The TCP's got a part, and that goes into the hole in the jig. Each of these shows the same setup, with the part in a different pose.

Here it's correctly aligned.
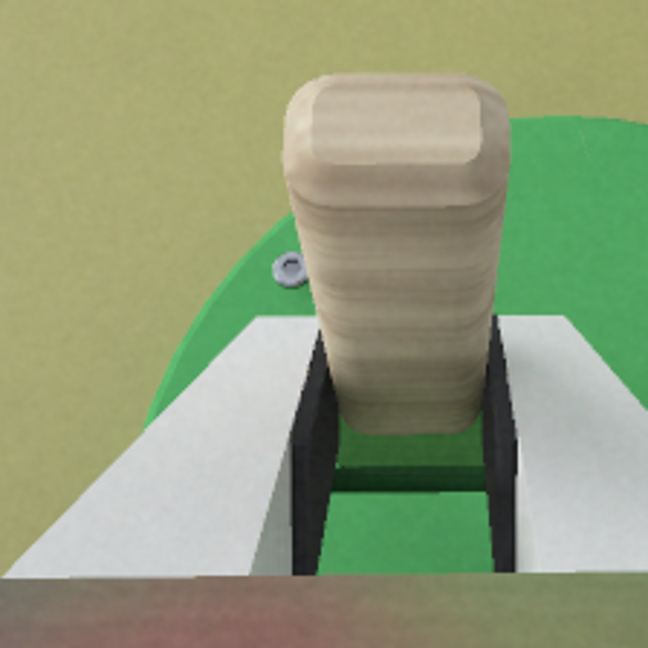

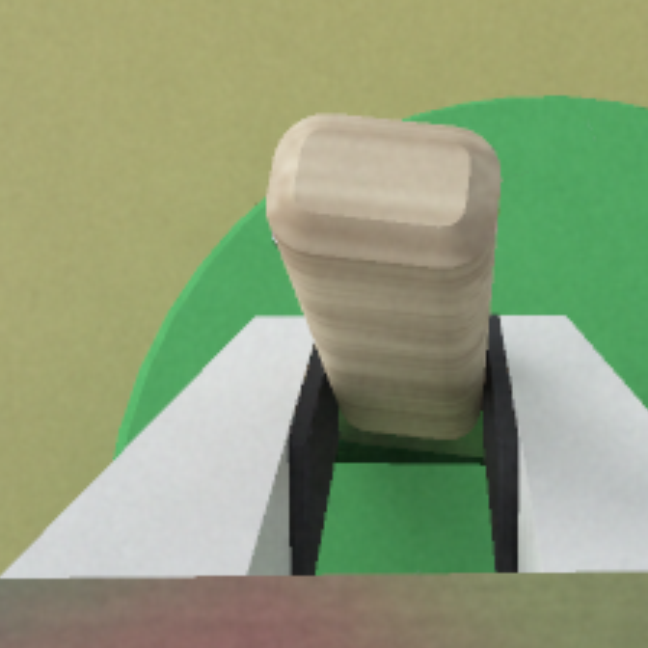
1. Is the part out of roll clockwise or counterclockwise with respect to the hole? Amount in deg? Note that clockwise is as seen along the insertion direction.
7° clockwise
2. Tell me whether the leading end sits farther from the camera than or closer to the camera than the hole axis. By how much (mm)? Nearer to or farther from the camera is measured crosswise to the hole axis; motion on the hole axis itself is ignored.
0 mm
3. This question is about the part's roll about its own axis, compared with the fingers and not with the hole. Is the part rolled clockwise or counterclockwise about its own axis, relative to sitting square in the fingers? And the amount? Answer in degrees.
7° clockwise
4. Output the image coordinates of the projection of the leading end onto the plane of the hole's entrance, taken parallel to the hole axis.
(418,448)

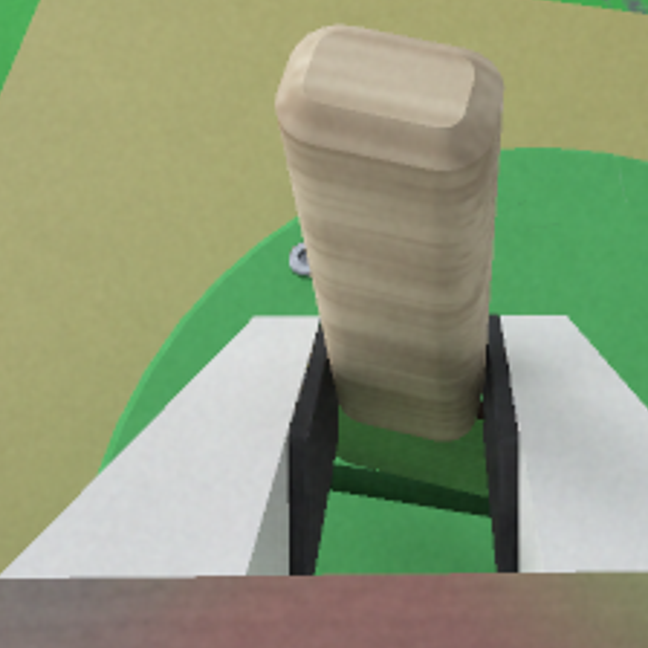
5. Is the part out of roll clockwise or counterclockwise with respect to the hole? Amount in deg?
4° clockwise
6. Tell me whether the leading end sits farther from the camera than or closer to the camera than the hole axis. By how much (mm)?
1 mm closer
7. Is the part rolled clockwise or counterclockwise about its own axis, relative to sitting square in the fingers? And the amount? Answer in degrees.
14° clockwise
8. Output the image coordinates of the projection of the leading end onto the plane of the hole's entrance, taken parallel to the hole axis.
(417,490)

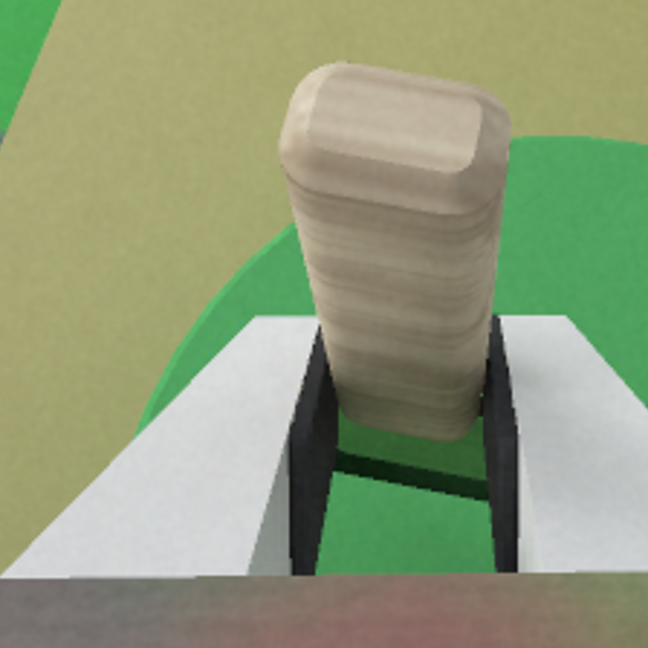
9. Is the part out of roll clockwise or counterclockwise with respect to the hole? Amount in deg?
0°
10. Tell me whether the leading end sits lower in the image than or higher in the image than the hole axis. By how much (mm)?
0 mm
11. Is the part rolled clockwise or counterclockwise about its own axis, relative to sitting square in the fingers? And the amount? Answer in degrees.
12° clockwise
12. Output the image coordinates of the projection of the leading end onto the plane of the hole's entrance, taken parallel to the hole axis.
(416,477)

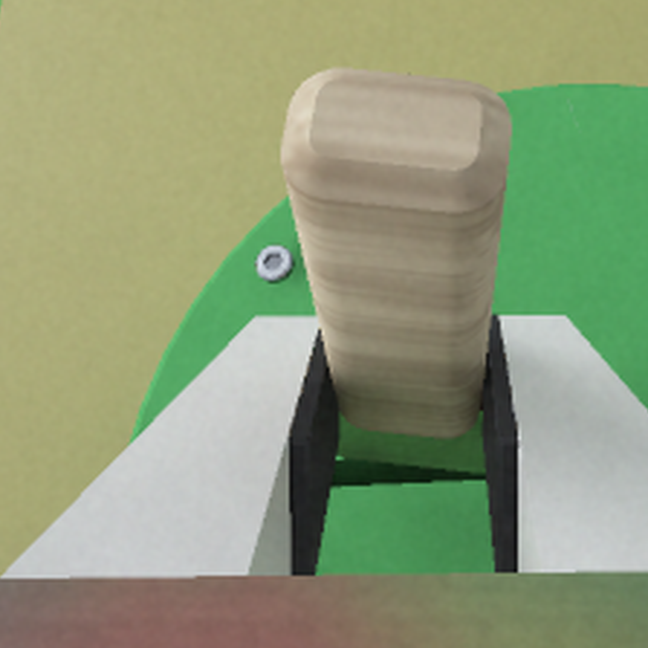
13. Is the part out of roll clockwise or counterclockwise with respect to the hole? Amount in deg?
7° clockwise
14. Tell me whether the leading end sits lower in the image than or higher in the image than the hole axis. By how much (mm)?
0 mm
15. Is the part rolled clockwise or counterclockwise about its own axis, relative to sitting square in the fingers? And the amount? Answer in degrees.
7° clockwise
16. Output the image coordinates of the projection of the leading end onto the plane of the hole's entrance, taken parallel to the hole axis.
(420,468)
